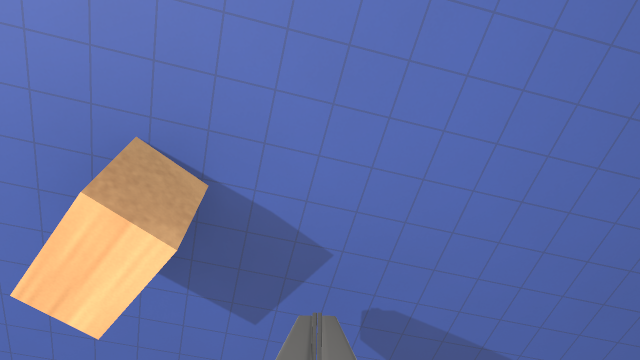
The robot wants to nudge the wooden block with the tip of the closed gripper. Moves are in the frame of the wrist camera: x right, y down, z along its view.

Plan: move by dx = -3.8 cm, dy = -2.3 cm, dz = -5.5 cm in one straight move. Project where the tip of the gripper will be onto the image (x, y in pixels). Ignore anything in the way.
(110, 312)

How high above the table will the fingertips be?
5.3 cm

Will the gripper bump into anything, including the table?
No.
